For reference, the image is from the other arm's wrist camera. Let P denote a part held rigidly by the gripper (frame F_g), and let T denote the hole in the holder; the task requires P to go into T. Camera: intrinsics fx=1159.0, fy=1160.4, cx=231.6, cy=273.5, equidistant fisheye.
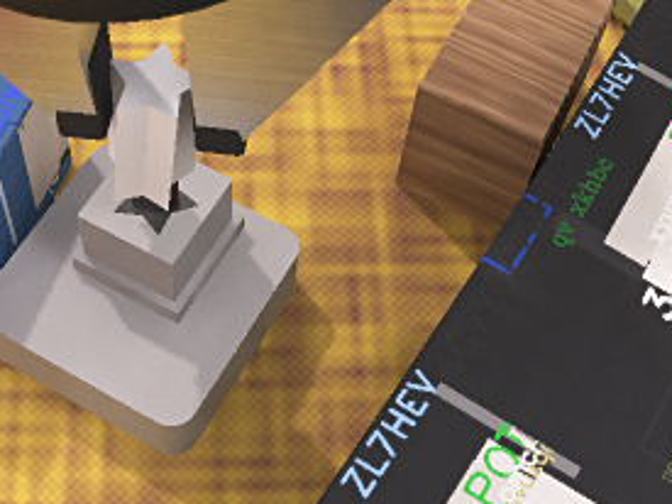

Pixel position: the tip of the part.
(148, 174)

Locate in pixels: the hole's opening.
(155, 197)

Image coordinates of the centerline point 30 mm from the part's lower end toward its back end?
(154, 84)

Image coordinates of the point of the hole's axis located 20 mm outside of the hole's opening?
(151, 139)

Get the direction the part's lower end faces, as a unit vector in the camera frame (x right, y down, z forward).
[-0.10, 0.44, 0.89]

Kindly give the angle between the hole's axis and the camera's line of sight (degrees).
33.3 degrees

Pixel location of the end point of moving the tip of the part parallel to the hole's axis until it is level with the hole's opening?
(150, 203)

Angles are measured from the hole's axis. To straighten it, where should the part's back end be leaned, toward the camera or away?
It should be leaned away from the camera.

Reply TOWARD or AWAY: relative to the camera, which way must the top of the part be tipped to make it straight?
AWAY

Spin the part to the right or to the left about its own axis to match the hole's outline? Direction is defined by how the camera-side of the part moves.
left

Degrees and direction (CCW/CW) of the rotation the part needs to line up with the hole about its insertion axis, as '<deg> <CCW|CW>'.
21.0 CW

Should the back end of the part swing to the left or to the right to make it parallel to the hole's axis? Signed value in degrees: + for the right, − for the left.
-4.4

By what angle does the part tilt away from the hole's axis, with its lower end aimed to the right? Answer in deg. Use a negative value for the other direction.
-4.4

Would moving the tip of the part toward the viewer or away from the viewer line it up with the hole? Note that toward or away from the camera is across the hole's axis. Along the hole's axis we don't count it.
away

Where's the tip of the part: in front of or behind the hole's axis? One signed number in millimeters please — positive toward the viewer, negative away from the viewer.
1.4
